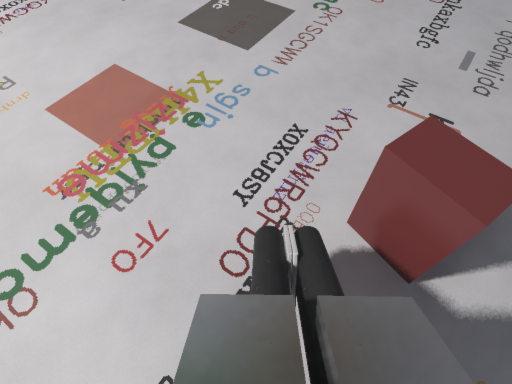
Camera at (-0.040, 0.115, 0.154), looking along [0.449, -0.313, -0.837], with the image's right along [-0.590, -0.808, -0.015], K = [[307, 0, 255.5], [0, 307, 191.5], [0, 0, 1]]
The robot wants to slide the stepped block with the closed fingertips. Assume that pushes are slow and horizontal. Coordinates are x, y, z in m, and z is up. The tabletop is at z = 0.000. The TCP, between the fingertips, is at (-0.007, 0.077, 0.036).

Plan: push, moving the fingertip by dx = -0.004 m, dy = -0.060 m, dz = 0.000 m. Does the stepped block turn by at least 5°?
Yes

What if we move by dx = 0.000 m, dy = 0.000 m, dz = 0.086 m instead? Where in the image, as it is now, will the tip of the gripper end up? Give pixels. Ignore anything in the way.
(322, 53)

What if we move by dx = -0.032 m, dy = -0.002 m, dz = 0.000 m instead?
(346, 312)
